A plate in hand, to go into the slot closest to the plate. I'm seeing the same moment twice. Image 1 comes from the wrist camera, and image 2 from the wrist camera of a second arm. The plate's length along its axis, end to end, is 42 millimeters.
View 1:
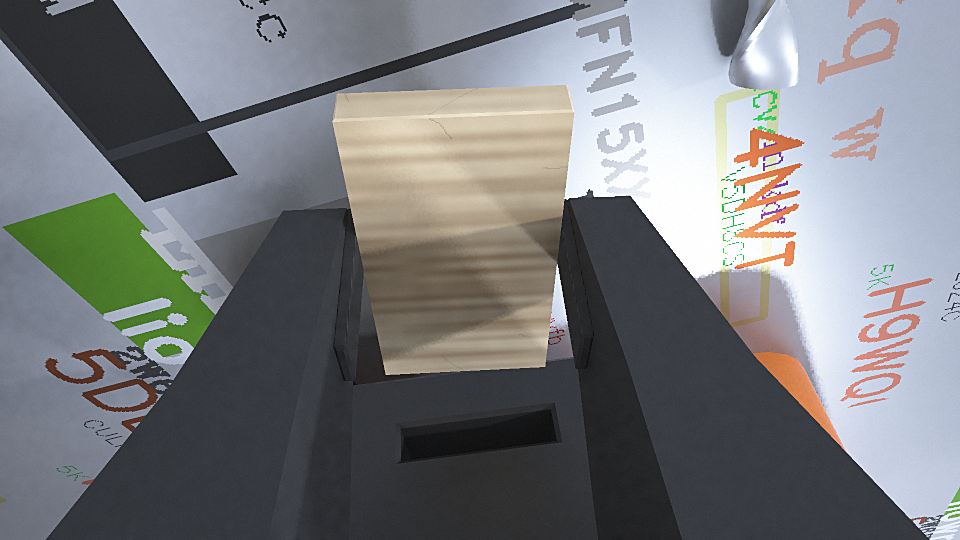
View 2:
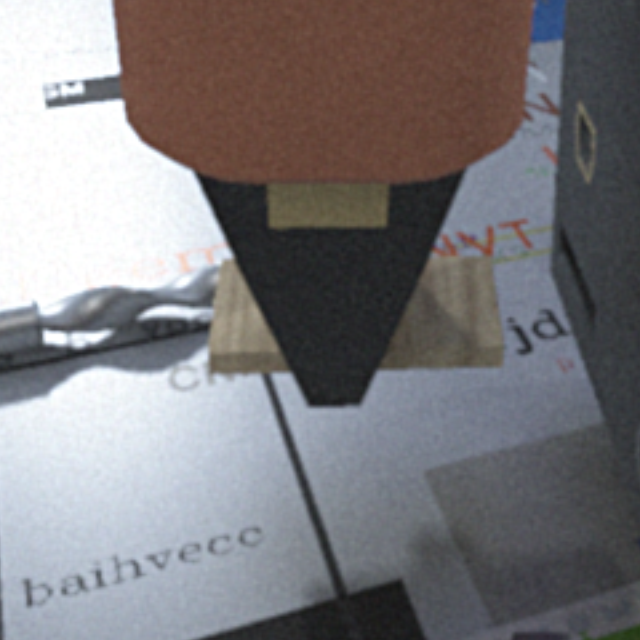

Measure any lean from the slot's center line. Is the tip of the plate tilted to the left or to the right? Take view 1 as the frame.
The tip is tilted to the left.
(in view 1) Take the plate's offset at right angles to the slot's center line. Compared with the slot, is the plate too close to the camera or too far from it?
Too far
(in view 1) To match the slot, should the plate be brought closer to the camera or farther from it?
Closer
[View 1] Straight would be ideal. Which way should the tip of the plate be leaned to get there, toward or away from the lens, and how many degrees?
Toward the lens, 2.4°
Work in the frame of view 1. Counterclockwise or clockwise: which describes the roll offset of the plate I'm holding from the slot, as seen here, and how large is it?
Clockwise, 2.5°.
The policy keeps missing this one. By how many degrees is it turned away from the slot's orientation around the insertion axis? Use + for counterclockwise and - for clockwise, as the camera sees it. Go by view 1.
-2.5°
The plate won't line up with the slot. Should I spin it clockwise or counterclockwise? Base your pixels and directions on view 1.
Spin it 2.5° counterclockwise.
